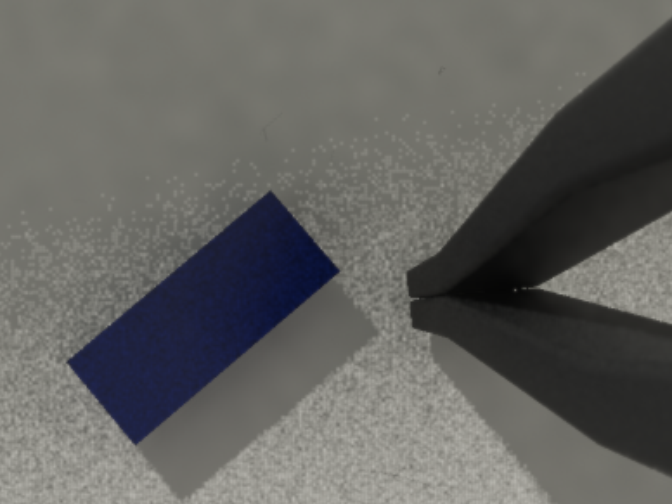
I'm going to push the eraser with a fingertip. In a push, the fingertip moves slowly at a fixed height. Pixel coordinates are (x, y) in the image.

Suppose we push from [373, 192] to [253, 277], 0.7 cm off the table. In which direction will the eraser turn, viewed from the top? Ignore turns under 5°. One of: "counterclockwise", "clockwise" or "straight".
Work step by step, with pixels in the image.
In the image, it goes mostly left.
The center of mass is at [202, 317].
The push's line passes through the center of mass.
Pushing left, through the center of mass, slides it with almost no turn.
Answer: straight
